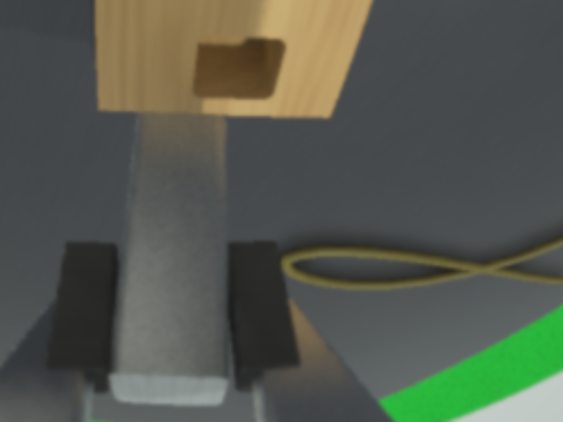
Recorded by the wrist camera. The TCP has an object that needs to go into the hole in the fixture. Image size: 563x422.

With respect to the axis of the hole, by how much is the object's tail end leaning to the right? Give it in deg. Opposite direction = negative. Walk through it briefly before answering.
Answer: Tip at (180, 141)
50 mm back along its center line: (169, 369)
If it were straight, that would be at (184, 371)
The difference has a component of 14.9 px to the left
At about 6.05 px/mm, that's 14.9 / 6.05 = 2.5 mm
Its tail end leans asin(2.5 / 50) = 3° that way, so its tip points to the right
Answer: -3
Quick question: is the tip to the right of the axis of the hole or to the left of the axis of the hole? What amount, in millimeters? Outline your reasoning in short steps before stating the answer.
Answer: Tip at (180, 141), hole at (237, 69)
Gap along the axis ≈ 12.0 mm
Pushed straight in, it lands at (179, 100)
Its miss has a component of 60.4 px to the left
Scale that way ≈ 4.49 px/mm
Offset = 60.4 / 4.49 = 13.5 mm
Answer: Left, 13.5 mm
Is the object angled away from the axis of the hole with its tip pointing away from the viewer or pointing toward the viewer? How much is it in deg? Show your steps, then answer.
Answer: Tip at (180, 141)
50 mm back along its center line: (169, 369)
If it were straight, that would be at (184, 371)
The difference has a component of 2.0 px toward the viewer
At about 1.65 px/mm, that's 2.0 / 1.65 = 1.2 mm
Its tail end leans asin(1.2 / 50) = 1° that way, so its tip points away from the viewer
Answer: Away, 1°
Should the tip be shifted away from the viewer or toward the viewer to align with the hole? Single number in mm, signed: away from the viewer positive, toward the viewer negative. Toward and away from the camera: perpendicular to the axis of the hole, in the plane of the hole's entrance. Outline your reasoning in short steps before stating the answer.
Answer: Tip at (180, 141), hole at (237, 69)
Gap along the axis ≈ 12.0 mm
Pushed straight in, it lands at (179, 100)
Its miss has a component of 26.4 px away from the viewer
Scale that way ≈ 3.13 px/mm
Offset = 26.4 / 3.13 = 8.4 mm
Answer: -8.4
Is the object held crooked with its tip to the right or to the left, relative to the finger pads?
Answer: Right
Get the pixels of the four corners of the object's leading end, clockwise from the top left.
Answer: (135, 111), (226, 113), (220, 168), (139, 165)
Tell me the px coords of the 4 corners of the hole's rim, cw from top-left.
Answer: (198, 34), (288, 38), (272, 100), (191, 97)
